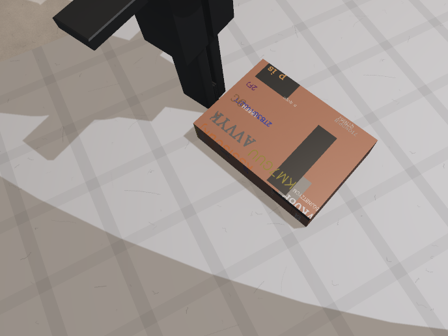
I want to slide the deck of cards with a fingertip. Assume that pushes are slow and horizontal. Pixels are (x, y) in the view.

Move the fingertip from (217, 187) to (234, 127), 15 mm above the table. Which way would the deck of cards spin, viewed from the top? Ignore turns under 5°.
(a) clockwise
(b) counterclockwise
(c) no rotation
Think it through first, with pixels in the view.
In the view, it goes mostly up.
The center of mass is at (283, 138).
The push's line passes left of the center of mass.
Pushing up, left of the center of mass, turns it clockwise.
Answer: a
